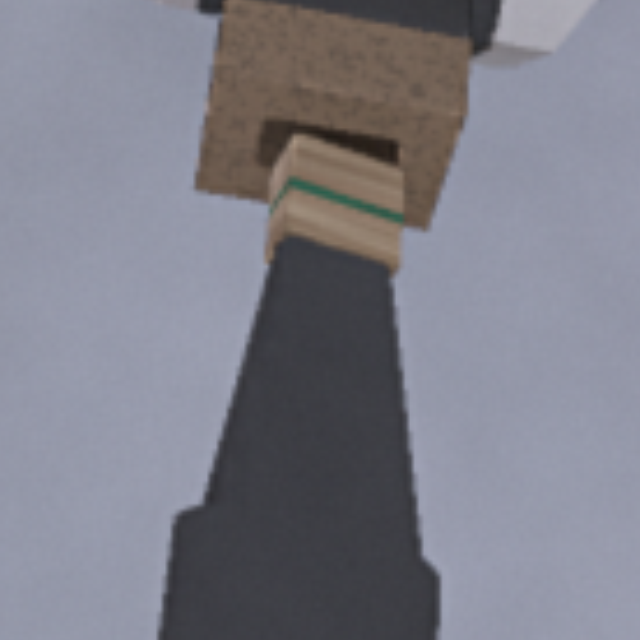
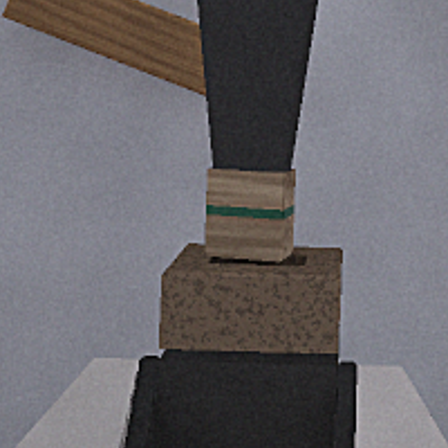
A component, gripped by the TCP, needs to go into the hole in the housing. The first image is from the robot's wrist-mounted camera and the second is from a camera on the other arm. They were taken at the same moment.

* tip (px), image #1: (339, 167)
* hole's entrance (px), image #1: (326, 155)
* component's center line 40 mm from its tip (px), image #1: (309, 552)
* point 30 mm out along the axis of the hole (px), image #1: (301, 431)
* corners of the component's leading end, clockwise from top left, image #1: (297, 132), (402, 169), (380, 201), (276, 166)
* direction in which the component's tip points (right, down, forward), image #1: [0.02, -0.78, 0.63]
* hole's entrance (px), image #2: (258, 258)
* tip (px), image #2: (249, 254)
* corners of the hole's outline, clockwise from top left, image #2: (215, 251), (306, 254), (303, 266), (207, 263)
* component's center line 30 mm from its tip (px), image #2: (256, 28)
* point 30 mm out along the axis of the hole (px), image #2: (267, 30)
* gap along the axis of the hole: 0.2 mm
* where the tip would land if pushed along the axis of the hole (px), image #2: (249, 256)
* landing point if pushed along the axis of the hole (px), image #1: (339, 166)

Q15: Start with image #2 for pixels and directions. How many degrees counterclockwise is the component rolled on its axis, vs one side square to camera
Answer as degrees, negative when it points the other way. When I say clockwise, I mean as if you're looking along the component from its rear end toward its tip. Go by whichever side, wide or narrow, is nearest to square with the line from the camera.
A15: -19

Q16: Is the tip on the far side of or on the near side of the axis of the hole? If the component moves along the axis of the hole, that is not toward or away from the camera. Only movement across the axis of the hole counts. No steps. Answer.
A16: far side

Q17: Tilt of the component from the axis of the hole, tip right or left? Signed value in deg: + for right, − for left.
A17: 0

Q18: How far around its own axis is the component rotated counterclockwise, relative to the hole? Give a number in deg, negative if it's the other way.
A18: -13
